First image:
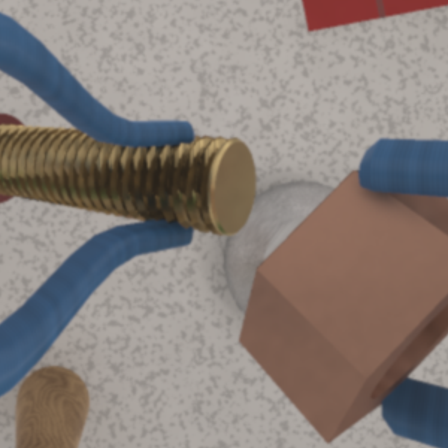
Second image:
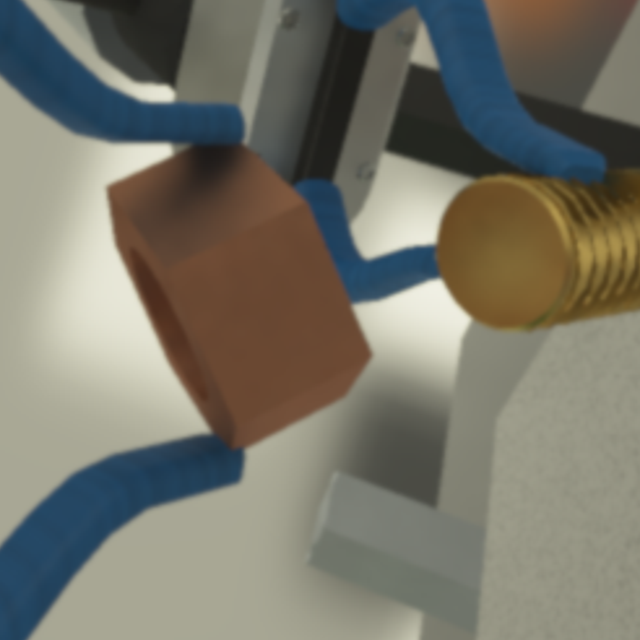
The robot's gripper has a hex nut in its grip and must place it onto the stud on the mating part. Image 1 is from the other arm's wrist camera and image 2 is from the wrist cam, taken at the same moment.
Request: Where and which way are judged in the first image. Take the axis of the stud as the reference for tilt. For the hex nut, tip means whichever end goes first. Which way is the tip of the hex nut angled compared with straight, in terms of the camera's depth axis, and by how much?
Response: Away from the camera, 4°
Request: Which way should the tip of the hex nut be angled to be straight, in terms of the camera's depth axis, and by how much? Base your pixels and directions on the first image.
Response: Toward the camera, 4°
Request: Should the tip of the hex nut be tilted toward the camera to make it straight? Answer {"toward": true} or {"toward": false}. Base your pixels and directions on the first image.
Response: {"toward": true}
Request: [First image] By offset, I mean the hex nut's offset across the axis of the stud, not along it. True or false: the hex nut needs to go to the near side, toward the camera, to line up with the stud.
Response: False
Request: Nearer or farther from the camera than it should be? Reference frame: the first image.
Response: nearer
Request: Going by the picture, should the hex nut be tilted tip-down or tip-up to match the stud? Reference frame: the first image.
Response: tip-down
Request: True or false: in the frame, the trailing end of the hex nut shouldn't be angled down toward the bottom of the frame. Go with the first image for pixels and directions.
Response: True
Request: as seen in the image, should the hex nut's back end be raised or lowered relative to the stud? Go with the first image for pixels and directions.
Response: it should be raised.
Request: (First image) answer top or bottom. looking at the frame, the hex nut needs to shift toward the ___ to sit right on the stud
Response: top
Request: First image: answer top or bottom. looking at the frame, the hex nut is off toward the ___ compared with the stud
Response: bottom
